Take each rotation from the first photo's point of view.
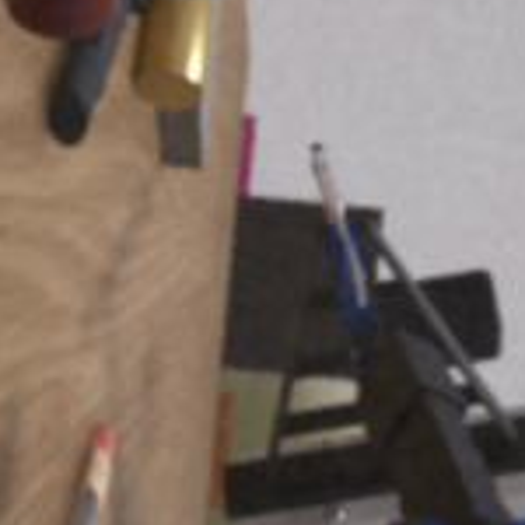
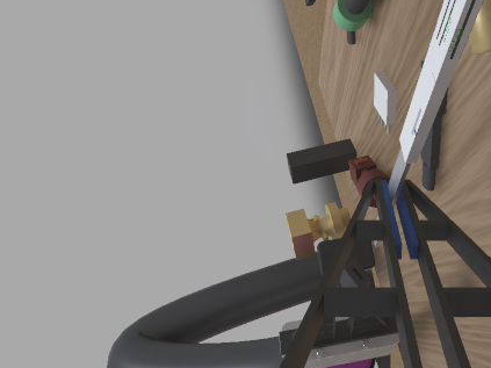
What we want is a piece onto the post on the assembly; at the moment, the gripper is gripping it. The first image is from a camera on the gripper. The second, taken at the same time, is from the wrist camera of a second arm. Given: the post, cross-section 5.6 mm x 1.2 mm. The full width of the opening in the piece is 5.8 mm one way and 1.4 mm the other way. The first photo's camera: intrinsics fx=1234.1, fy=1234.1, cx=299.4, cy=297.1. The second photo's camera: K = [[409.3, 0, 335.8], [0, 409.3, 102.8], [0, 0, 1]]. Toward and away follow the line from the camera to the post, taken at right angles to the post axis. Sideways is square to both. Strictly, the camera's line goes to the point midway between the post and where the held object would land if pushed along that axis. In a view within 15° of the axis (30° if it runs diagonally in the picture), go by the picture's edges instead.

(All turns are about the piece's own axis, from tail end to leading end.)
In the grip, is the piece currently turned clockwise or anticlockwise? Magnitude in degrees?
29° clockwise
